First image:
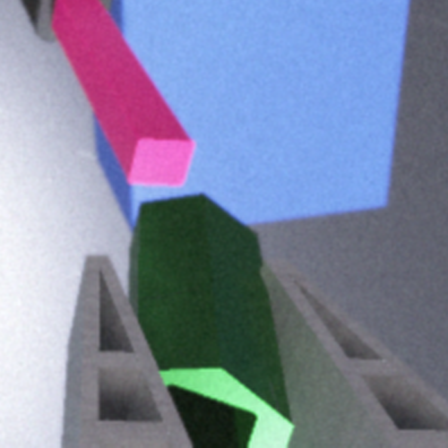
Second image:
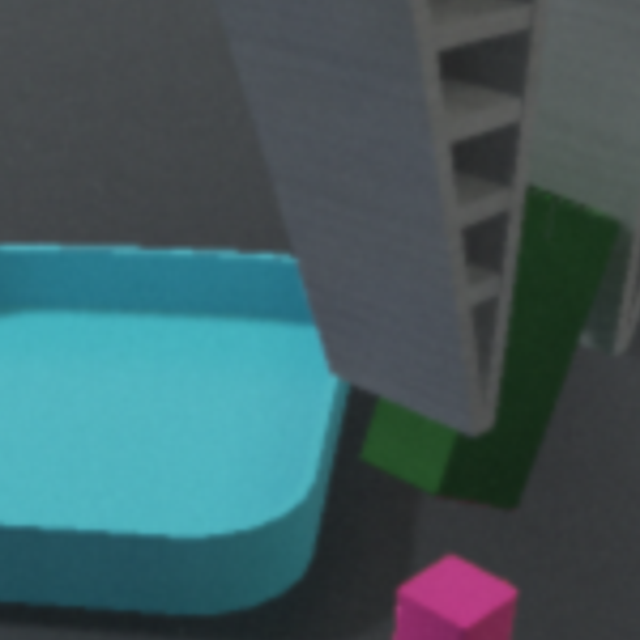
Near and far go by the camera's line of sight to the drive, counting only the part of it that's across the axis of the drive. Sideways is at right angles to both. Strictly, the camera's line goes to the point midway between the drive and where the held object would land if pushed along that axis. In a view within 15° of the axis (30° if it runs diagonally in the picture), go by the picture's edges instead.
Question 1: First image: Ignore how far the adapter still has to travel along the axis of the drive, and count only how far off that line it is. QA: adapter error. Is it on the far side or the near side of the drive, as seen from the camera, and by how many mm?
Far side, 3.1 mm
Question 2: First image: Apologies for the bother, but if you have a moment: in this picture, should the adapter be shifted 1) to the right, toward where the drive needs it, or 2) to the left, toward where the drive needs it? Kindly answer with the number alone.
1
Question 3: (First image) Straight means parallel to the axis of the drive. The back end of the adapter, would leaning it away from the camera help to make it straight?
Yes
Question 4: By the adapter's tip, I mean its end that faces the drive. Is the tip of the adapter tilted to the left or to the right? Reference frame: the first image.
The tip is tilted to the right.
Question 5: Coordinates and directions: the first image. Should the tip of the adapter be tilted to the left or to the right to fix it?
The tip should be tilted to the left.
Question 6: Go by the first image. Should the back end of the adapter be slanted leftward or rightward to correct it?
It should be slanted rightward.
